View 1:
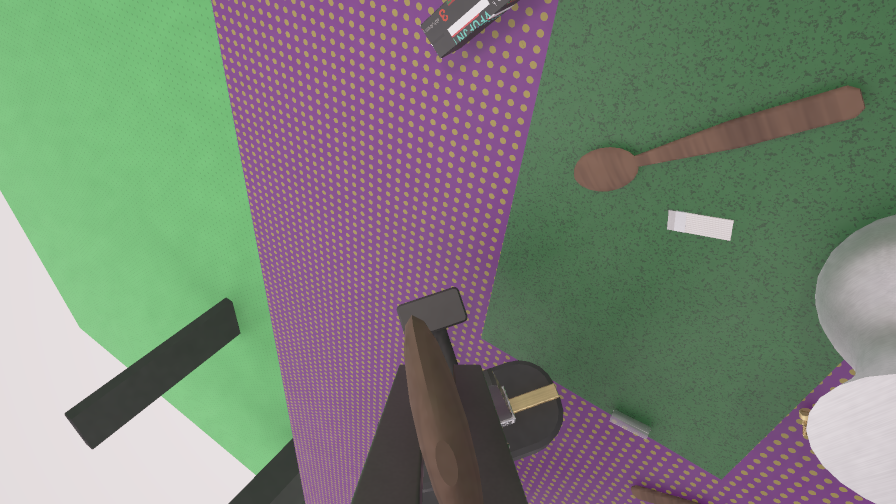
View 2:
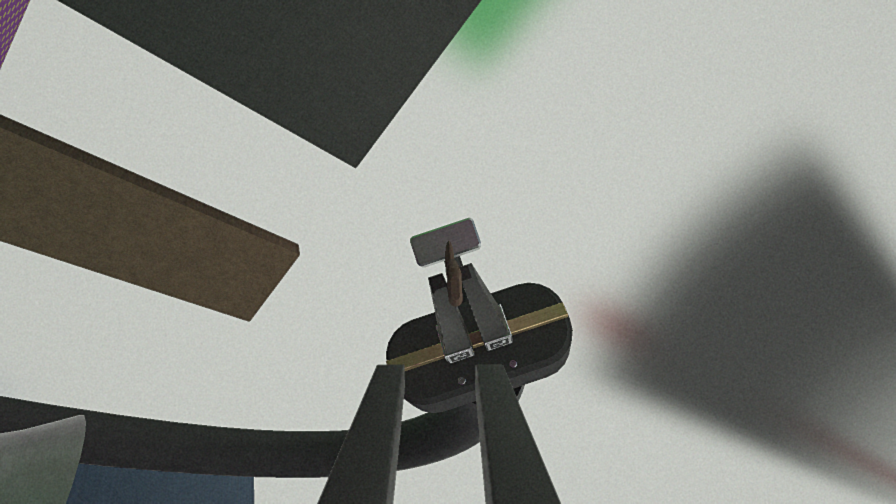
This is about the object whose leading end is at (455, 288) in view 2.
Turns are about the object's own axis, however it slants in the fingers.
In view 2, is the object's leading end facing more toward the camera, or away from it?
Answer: Toward
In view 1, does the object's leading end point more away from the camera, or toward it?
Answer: Away
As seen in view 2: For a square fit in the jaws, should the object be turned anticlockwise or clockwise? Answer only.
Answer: Anticlockwise
